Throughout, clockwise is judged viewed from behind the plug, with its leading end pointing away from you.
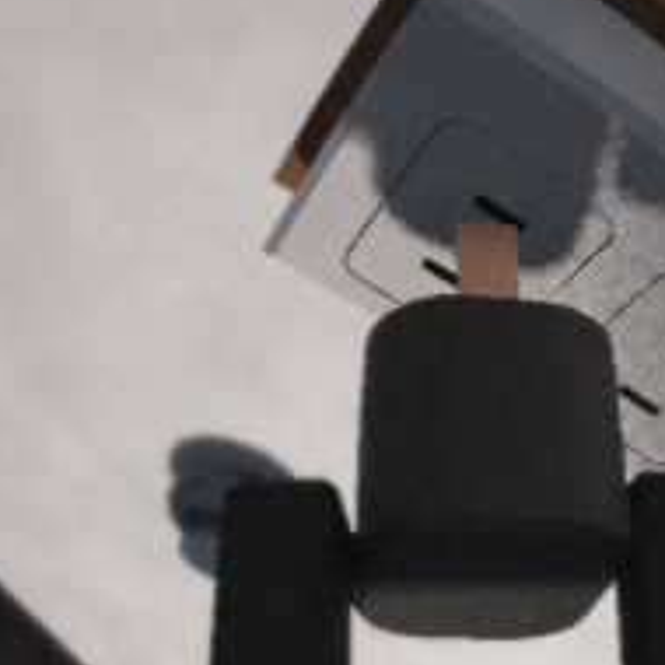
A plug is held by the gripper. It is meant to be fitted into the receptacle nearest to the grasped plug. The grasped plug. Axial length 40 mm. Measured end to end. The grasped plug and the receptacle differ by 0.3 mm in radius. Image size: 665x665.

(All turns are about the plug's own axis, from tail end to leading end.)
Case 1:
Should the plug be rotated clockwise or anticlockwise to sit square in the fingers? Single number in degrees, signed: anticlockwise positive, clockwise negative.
+9
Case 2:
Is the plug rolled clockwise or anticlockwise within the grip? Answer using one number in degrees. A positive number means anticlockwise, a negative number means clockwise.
-9
